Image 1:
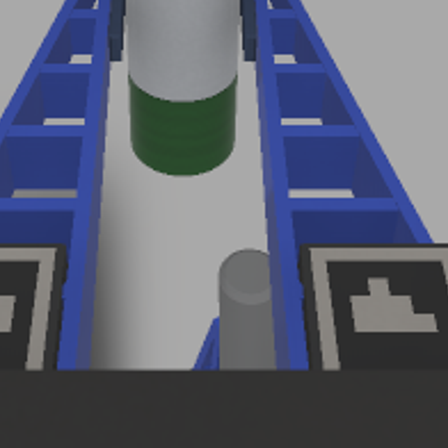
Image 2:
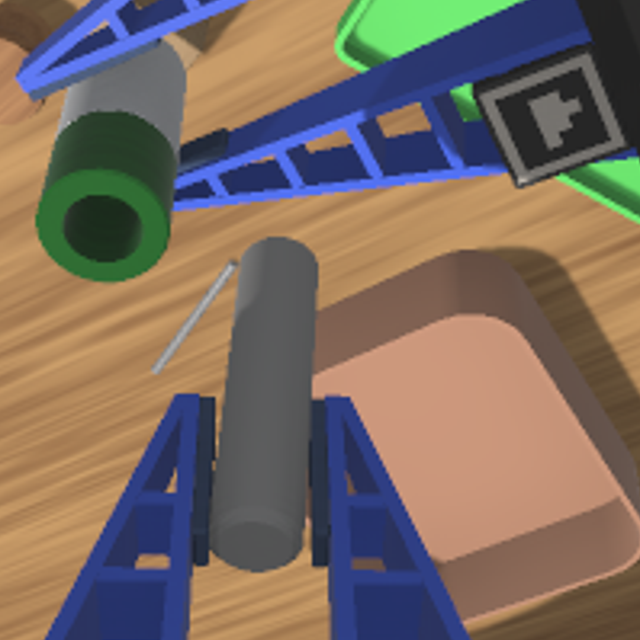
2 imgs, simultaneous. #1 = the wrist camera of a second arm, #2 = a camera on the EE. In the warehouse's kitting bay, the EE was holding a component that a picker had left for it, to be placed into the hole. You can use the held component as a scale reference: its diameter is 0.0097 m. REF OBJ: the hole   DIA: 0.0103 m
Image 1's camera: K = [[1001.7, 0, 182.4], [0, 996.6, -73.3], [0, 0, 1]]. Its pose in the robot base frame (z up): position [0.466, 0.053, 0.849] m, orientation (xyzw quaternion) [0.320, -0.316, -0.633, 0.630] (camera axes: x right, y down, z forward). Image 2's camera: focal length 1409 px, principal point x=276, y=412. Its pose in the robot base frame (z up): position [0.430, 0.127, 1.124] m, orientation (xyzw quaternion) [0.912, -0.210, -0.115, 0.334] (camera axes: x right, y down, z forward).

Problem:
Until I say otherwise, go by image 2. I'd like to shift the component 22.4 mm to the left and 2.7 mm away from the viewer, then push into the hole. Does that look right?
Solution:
Not yet. Tilt the component's rear end 3° to the right and 4° toward the viewer, pivoting on its tip. Then make that move, and push it straight in.
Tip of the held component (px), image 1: x=250, y=272
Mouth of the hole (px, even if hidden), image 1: x=182, y=139
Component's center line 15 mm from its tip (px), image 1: x=249, y=327
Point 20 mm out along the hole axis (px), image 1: x=182, y=222
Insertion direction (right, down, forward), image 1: [0.00, -0.85, -0.53]
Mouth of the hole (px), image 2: x=102, y=229
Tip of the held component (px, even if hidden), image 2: x=279, y=263
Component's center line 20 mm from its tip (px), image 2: x=270, y=370
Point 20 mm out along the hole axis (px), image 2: x=86, y=320
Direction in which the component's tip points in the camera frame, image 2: [0.05, -0.68, 0.73]
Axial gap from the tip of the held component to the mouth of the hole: 8.1 mm
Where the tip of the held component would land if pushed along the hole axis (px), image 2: x=279, y=228
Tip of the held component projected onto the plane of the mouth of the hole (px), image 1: x=252, y=236
